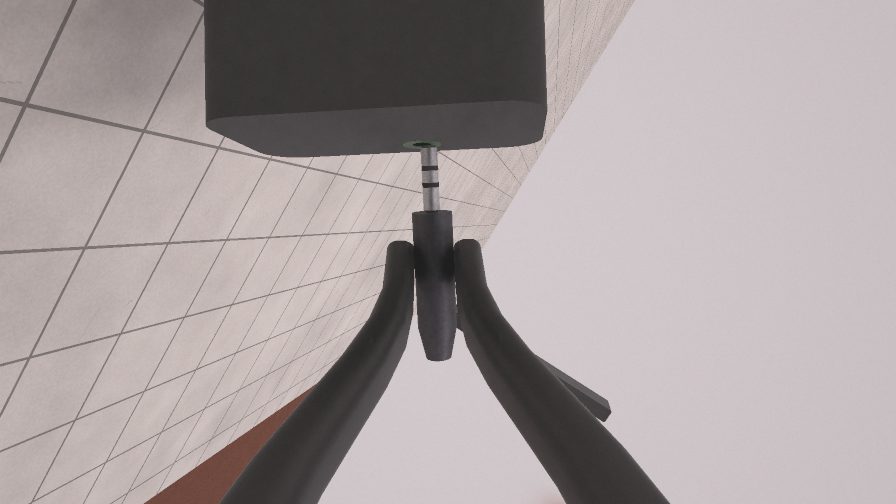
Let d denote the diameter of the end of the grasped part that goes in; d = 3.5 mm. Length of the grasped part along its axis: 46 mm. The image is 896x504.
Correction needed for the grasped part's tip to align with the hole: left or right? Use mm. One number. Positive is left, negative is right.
1.4
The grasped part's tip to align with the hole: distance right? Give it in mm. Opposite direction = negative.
-1.4
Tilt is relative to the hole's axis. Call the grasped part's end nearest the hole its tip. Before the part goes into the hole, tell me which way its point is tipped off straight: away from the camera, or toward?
Toward
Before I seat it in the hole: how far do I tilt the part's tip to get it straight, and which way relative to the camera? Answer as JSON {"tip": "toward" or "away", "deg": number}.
{"tip": "away", "deg": 11.7}
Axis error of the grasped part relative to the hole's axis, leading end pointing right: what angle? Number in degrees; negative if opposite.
-1.5
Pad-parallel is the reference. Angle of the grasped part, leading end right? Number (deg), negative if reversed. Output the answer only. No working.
-1.3
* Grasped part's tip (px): [428, 145]
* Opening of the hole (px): [421, 144]
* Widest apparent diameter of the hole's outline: 19 px
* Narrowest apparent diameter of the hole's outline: 4 px
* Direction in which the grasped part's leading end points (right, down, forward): [-0.04, -0.98, -0.17]
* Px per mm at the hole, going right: 4.8
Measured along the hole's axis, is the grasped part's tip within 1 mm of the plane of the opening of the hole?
Yes
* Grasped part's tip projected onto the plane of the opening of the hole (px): [428, 143]
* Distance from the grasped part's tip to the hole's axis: 1.8 mm
